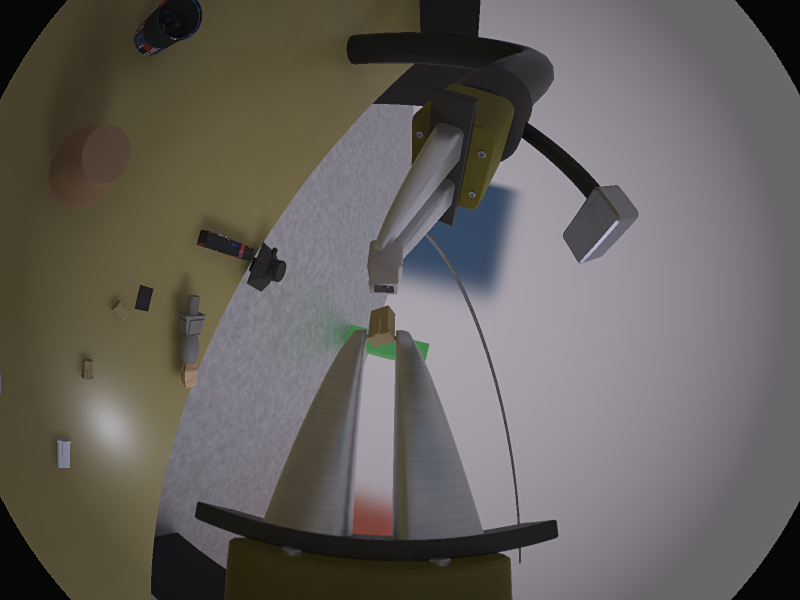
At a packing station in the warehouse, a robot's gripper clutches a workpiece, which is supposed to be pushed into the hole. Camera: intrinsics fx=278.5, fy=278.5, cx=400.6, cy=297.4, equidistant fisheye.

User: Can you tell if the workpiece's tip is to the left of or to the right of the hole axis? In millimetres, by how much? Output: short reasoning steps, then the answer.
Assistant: Tip at (383, 312), hole at (383, 289)
Gap along the axis ≈ 9.4 mm
Pushed straight in, it lands at (384, 293)
Its miss has a component of 1.4 px to the right
Scale that way ≈ 2.19 px/mm
Offset = 1.4 / 2.19 = 0.6 mm
=> 0.6 mm right
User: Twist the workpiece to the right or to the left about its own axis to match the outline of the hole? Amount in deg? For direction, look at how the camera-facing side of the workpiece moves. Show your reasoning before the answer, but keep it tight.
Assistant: Across its tip, its midline runs from (374, 314) to (392, 309)
Matched to the hole, that would run from (373, 311) to (393, 312)
So it's rolled about 26° to the left
=> 26 degrees right
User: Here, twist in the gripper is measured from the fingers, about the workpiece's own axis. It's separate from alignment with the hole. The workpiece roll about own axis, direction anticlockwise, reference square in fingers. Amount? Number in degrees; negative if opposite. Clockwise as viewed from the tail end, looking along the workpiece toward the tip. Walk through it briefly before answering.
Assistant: Across its tip, its midline runs from (374, 314) to (392, 309)
Square in the fingers, that would run from (373, 311) to (393, 312)
So it's rolled about 26° anticlockwise
=> 26
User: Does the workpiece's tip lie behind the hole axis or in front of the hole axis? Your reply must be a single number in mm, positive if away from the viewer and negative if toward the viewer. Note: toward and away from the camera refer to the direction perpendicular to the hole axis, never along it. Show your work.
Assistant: Tip at (383, 312), hole at (383, 289)
Gap along the axis ≈ 9.4 mm
Pushed straight in, it lands at (384, 293)
Its miss has a component of 4.4 px away from the viewer
Scale that way ≈ 1.02 px/mm
Offset = 4.4 / 1.02 = 4.3 mm
=> 4.3
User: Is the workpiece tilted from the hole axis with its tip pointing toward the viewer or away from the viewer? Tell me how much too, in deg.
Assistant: 19 degrees away
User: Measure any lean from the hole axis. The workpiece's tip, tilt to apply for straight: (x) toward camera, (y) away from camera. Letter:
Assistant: x
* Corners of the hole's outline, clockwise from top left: (372, 285), (393, 285), (393, 293), (373, 292)
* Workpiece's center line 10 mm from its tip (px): (381, 329)
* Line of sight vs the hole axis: 62 degrees
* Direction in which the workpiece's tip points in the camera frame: [0.01, -0.70, 0.71]
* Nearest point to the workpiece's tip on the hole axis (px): (381, 308)
